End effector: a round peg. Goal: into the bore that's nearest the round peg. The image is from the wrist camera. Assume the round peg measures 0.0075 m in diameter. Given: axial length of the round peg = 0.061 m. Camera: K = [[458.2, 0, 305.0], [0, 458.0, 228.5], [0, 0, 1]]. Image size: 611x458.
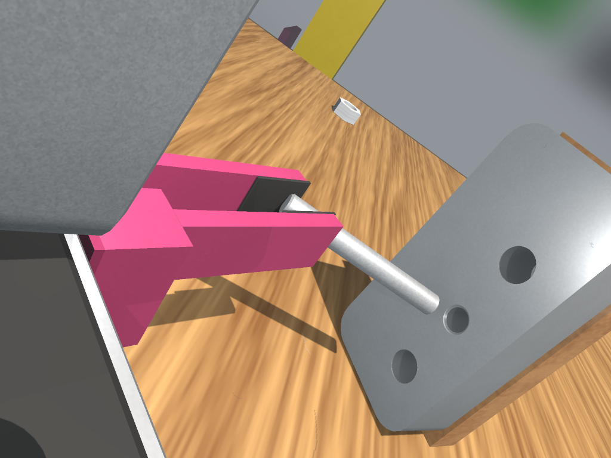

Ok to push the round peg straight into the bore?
Not yet. Swing the round peg's back end 19.4° toward the bottom of the picture and 16.2° nearer to the camera, pivoting on its tip. Shift the round peg 0.003 m toward the bottom of the picture and 0.007 m nearer to the camera. Then push it straight in.
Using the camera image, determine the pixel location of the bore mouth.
(455, 319)
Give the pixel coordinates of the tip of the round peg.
(432, 305)
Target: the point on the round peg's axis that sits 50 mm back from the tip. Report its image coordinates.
(314, 223)
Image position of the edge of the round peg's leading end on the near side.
(438, 305)
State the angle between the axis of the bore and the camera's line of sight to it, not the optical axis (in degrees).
34.3°
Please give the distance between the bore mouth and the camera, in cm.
16.0 cm
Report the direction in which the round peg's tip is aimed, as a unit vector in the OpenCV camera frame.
[0.79, 0.54, 0.28]
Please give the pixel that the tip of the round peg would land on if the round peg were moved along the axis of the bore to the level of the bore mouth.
(439, 307)
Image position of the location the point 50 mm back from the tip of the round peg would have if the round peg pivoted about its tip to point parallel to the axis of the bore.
(318, 279)
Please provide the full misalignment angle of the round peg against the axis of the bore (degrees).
25.1°
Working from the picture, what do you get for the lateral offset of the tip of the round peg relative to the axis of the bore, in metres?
0.008 m
